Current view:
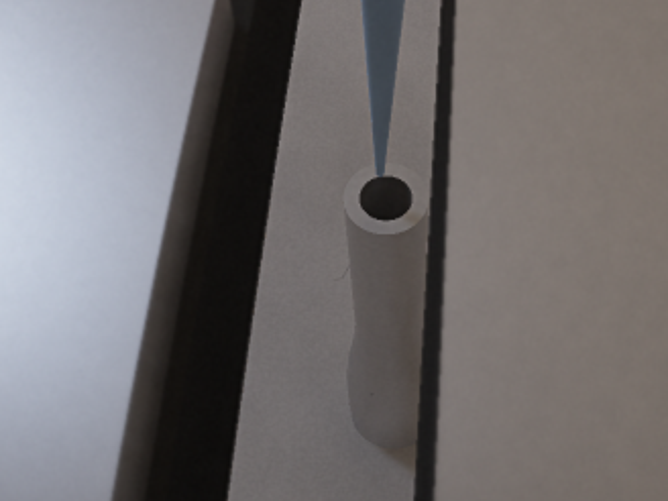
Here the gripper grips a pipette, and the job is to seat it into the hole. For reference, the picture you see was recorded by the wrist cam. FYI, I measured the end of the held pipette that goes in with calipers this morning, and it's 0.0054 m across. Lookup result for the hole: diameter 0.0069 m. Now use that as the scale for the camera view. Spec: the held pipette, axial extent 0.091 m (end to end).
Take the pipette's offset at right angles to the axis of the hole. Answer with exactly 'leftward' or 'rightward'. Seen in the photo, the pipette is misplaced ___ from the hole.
leftward

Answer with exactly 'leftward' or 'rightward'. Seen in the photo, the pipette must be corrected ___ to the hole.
rightward

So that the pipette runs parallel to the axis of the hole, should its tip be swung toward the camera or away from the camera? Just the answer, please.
Away

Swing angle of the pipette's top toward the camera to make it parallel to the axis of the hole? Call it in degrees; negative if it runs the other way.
4

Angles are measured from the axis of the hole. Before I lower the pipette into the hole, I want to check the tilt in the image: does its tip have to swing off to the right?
Yes

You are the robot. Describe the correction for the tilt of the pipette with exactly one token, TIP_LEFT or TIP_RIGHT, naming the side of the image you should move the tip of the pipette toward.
TIP_RIGHT

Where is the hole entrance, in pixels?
[385, 198]

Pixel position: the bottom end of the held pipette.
[380, 173]

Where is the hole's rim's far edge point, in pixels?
[385, 175]

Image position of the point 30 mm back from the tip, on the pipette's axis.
[382, 11]

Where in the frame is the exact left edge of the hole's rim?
[359, 198]

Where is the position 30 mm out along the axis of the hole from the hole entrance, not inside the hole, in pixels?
[382, 61]

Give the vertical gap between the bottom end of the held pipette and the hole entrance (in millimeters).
6.2 mm

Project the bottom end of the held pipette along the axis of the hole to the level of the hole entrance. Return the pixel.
[380, 197]
